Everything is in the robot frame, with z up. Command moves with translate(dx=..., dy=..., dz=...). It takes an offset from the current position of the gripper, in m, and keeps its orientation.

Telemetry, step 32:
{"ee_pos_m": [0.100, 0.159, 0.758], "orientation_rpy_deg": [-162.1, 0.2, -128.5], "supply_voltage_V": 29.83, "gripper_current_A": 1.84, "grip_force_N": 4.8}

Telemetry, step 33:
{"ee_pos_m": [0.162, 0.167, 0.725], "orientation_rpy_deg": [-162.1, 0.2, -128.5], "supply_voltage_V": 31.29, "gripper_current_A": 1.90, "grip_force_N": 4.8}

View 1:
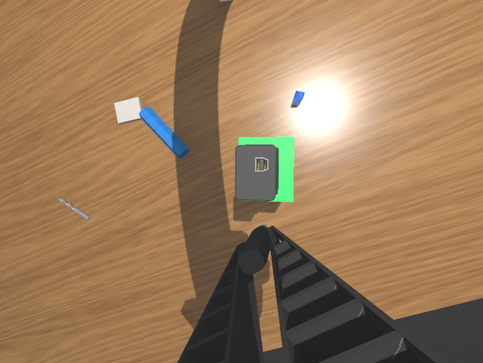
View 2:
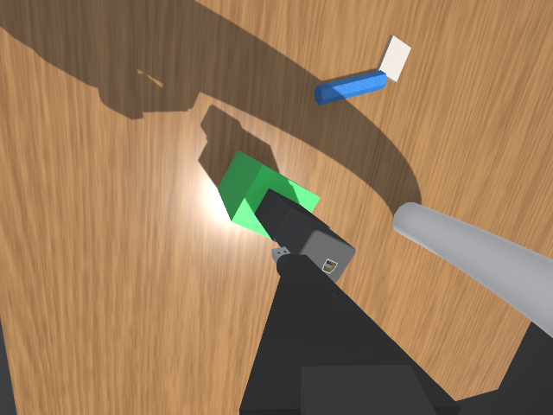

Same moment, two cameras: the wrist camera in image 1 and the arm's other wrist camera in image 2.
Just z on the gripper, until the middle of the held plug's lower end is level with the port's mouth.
translate(dx=0.000, dy=0.000, dz=-0.008)
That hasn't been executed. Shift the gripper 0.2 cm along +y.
translate(dx=0.000, dy=0.002, dz=0.000)
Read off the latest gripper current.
1.90 A
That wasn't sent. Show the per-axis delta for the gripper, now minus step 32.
[0.062, 0.008, -0.033]
